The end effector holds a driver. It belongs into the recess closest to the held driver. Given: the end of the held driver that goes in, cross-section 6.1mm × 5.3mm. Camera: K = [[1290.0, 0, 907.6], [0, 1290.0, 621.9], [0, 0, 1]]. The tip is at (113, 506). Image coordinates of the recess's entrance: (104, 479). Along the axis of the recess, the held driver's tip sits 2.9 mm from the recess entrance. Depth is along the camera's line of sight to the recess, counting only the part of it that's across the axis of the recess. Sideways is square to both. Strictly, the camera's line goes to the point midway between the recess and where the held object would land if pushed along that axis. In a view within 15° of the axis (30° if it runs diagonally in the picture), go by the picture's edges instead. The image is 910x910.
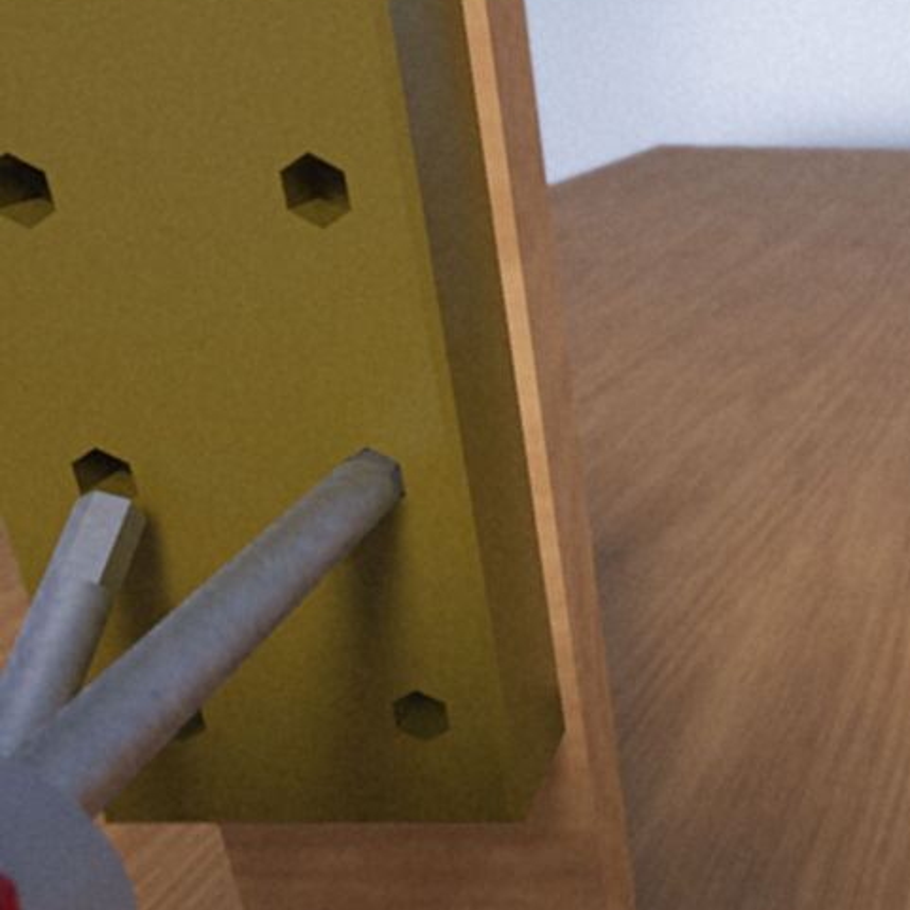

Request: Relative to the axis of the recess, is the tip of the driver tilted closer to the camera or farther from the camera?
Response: closer

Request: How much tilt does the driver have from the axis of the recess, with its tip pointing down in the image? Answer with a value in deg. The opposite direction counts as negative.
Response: -27

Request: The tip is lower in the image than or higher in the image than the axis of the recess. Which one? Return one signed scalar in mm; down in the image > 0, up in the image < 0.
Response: 2.5

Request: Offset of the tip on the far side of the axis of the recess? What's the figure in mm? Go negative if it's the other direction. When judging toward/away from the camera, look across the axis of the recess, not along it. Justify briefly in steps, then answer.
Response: Tip at (113, 506), recess at (104, 479)
Gap along the axis ≈ 2.9 mm
Pushed straight in, it lands at (128, 496)
Its miss has a component of 6.4 px closer to the camera
Scale that way ≈ 8.7 px/mm
Offset = 6.4 / 8.7 = 0.7 mm
Final answer: -0.7
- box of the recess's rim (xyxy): [72, 449, 137, 508]
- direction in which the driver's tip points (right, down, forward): [0.00, -0.85, 0.52]
